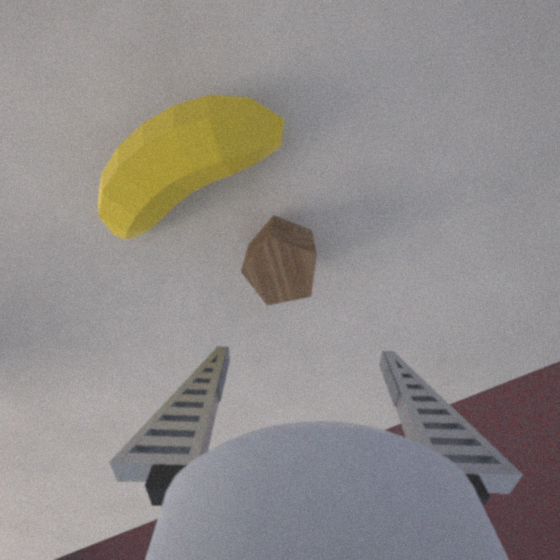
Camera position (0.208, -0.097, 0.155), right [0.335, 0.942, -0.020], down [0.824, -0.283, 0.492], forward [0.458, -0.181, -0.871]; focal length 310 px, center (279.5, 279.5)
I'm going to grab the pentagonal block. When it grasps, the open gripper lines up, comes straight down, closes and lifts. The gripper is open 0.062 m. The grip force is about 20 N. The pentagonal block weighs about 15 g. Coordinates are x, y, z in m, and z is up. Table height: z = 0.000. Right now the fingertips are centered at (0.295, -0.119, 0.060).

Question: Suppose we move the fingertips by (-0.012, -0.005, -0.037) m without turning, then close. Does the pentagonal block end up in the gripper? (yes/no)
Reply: yes
